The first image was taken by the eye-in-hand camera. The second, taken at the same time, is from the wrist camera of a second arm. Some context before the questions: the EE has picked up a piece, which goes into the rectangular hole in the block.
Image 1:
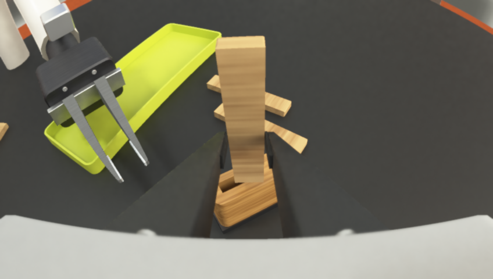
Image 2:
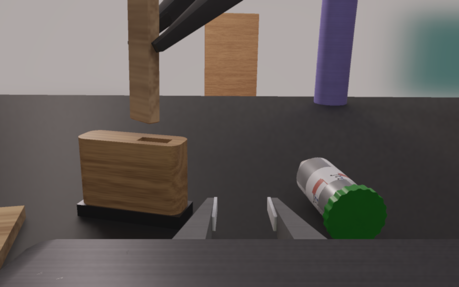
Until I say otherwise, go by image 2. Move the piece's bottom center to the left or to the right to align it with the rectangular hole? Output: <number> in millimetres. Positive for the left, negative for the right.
-5.4
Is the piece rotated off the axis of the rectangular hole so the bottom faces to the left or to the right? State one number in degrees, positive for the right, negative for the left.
-1.3
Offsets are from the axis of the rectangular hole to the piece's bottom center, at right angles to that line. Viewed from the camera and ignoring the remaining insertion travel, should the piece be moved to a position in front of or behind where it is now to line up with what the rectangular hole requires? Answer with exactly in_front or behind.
in_front
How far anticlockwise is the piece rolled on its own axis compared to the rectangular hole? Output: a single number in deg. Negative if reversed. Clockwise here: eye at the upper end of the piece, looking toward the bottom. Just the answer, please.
-28.7
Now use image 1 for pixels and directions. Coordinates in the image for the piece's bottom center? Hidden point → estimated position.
[249, 177]
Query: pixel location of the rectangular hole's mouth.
[232, 182]
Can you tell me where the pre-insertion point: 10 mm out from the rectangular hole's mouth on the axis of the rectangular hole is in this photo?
[231, 174]
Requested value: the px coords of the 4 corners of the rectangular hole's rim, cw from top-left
[217, 183], [241, 172], [247, 181], [222, 193]
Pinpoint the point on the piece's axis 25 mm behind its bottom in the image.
[247, 156]
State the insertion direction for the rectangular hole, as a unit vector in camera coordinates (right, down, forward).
[0.02, 0.63, 0.78]
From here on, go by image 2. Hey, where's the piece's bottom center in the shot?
[144, 120]
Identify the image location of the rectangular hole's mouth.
[154, 140]
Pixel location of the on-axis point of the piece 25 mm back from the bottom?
[144, 78]
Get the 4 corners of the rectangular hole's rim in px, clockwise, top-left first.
[136, 140], [142, 137], [172, 139], [167, 143]
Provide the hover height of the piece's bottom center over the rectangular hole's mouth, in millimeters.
9.3
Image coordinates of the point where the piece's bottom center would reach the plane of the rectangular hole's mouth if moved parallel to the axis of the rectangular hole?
[145, 135]
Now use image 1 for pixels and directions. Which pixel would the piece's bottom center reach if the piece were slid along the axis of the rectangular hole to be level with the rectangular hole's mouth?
[249, 184]
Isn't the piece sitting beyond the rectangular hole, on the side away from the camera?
No
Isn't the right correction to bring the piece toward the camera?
No
